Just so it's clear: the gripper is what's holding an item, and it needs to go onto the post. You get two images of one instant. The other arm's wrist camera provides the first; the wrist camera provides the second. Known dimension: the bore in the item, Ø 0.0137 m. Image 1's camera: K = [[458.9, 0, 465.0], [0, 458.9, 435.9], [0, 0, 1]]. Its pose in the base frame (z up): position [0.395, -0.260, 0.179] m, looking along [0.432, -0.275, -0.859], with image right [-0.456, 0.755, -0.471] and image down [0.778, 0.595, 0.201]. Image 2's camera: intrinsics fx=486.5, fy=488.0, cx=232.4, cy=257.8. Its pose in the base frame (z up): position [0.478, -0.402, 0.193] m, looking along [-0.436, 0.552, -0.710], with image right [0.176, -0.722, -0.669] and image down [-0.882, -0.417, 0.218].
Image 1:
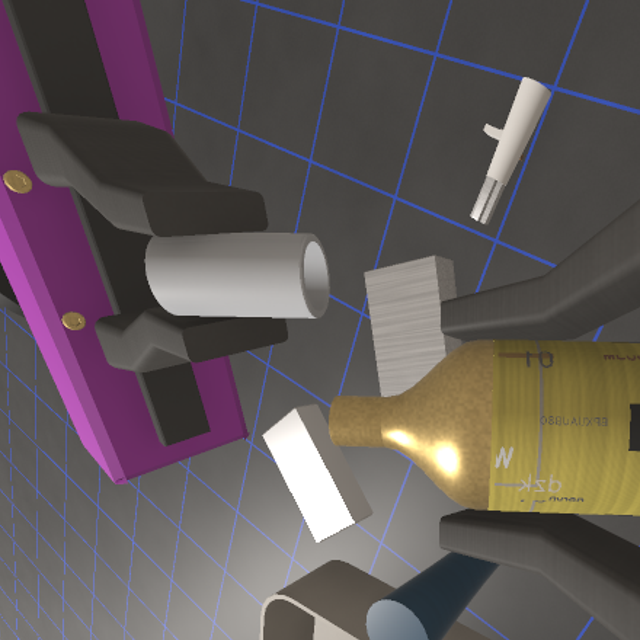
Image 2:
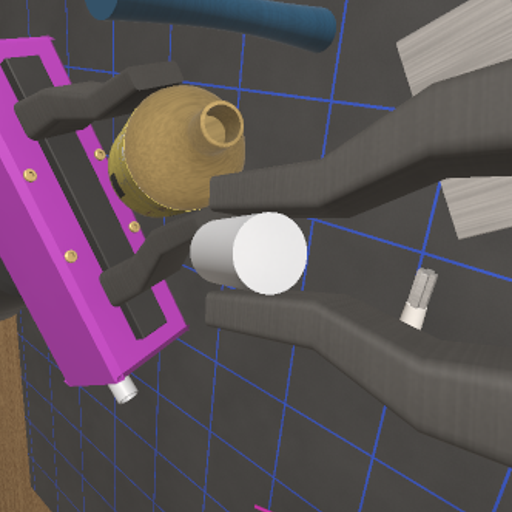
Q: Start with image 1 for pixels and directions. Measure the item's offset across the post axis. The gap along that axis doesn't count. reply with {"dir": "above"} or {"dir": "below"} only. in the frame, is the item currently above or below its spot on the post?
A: {"dir": "above"}
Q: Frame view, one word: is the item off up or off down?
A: up
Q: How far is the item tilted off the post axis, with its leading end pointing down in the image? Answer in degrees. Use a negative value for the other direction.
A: 0
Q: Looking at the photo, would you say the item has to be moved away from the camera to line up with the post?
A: Yes
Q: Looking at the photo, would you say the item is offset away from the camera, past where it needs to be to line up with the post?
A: No
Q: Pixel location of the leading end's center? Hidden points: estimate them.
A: [316, 277]
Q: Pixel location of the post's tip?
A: [336, 420]
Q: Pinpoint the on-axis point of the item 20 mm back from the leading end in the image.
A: [222, 275]
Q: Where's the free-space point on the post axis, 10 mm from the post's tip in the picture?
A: [296, 419]
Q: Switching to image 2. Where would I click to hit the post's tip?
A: [222, 123]
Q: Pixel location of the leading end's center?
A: [220, 251]
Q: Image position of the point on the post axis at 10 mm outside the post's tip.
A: [236, 114]
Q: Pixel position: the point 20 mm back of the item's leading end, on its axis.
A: [250, 252]
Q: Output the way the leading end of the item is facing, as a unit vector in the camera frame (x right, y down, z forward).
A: [-0.36, -0.02, 0.93]
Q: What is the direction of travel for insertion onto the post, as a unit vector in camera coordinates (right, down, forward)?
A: [-0.36, -0.02, 0.93]
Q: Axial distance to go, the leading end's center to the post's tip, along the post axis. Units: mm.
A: 0.1 mm
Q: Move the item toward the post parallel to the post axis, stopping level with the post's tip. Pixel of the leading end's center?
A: [220, 251]
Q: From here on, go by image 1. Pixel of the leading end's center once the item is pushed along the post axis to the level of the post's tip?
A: [317, 277]
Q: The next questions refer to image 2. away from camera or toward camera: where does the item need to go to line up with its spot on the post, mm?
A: away from camera, 11.6 mm
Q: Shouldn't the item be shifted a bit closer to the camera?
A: No
